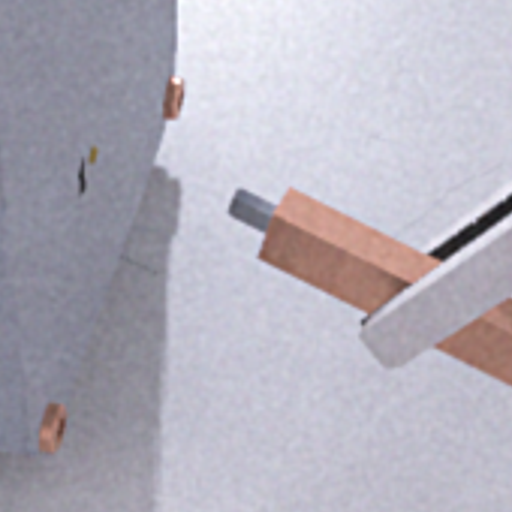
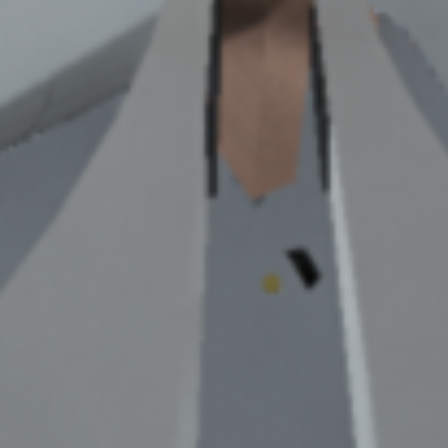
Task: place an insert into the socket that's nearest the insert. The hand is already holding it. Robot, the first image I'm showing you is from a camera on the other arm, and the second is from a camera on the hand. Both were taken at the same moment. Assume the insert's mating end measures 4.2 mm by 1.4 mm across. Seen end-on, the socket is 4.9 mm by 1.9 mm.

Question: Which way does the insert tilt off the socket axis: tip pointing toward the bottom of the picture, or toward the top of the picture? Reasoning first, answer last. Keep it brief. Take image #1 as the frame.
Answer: Tip at (231, 201)
30 mm back along its center line: (472, 322)
If it were straight, that would be at (497, 251)
The difference has a component of 74.4 px toward the bottom of the picture
At about 9.11 px/mm, that's 74.4 / 9.11 = 8.2 mm
Its back end leans asin(8.2 / 30) = 16° that way, so its tip points toward the top of the picture
So: Up
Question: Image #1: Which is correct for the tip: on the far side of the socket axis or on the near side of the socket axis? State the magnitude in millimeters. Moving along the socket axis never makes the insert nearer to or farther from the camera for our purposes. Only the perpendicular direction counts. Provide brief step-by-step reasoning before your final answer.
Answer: Image #1: tip at (231, 201), socket at (82, 179)
Image #2: tip at (249, 195), socket at (304, 266)
Let g be the gap along the axis, d the offset away from image #1's camera, and s the offset downward in image #1
s ≈ -0.6 mm
In image #1 it looks 16.9 mm out along the axis: 0.98 g + 0.22 d = 16.9
In image #2 it looks -5.2 mm across the axis (right is positive): -0.95 d + 0.32 s = -5.2
Solving: g = 16.1 mm, d = 5.3 mm
So: Far side, 5.3 mm
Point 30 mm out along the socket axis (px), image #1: (348, 229)
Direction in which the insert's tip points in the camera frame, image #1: [-0.89, -0.46, 0.08]
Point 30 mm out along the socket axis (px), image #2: (304, 143)
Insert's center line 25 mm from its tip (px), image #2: (265, 14)
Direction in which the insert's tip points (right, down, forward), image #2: [-0.12, 0.76, 0.64]
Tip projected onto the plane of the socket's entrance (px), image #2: (254, 257)
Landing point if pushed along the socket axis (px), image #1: (93, 175)
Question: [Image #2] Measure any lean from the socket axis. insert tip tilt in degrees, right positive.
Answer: -5
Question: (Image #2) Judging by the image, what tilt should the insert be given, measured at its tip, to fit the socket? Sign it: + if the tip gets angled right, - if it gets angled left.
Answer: 5°
